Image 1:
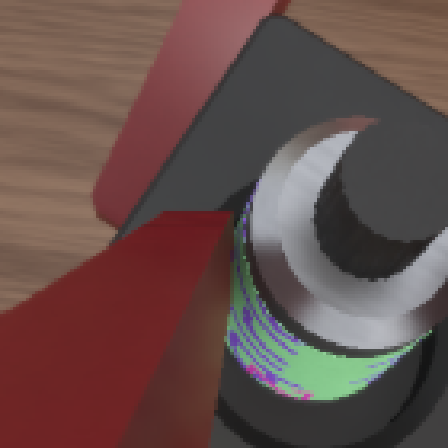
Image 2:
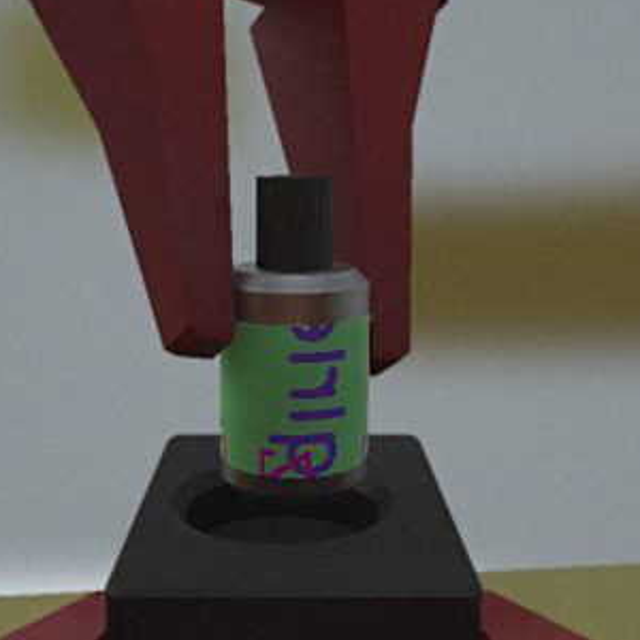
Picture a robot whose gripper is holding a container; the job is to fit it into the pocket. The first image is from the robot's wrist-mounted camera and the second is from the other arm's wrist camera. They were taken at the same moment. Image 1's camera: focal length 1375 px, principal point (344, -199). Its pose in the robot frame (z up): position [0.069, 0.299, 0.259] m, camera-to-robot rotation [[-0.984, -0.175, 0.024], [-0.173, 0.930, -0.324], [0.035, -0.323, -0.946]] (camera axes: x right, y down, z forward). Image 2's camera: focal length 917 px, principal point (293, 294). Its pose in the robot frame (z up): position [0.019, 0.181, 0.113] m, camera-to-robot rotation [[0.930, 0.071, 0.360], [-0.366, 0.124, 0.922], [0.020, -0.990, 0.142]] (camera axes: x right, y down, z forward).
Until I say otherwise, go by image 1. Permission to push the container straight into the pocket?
Yes. It's lined up and straight, so guide it straight in.

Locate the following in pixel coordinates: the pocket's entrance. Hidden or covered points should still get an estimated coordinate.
(321, 308)

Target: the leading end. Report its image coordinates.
(306, 304)

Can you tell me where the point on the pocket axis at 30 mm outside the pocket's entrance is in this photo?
(386, 227)

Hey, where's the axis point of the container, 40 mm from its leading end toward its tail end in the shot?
(395, 187)

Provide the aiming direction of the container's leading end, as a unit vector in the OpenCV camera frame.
[-0.21, 0.54, 0.82]

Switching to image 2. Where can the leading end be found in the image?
(294, 482)

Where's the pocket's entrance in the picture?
(282, 497)

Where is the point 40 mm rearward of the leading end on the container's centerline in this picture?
(294, 194)

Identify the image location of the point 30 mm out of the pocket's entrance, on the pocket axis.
(281, 282)

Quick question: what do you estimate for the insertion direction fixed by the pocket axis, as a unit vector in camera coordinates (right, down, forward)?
[0.00, 0.99, 0.16]

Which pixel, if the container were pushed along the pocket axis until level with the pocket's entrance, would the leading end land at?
(294, 494)

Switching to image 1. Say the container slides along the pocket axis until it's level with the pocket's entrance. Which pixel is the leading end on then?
(303, 307)
